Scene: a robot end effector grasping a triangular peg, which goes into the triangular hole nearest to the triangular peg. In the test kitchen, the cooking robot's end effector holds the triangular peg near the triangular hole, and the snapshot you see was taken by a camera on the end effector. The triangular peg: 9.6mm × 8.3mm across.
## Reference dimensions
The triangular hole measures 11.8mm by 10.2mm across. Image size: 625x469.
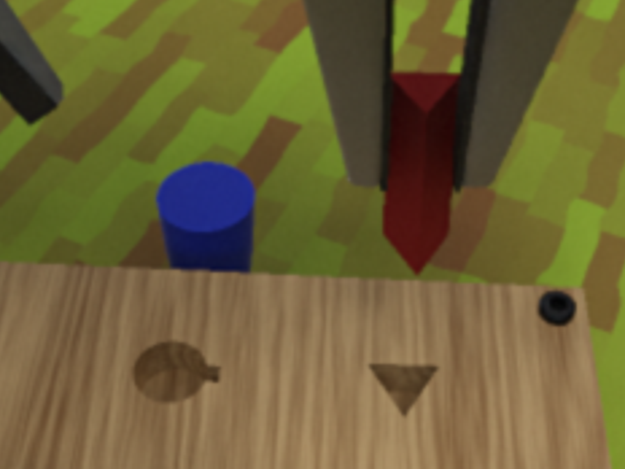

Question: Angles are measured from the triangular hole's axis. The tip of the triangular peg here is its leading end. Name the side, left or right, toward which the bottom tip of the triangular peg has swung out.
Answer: right
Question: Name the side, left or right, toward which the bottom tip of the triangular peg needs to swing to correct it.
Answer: left
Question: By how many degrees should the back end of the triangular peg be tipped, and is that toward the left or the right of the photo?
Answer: 3.5°, toward the right.
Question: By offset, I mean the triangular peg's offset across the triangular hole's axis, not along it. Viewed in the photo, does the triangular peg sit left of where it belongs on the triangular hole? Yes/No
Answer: Yes
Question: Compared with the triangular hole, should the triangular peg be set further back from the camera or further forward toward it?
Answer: Further forward
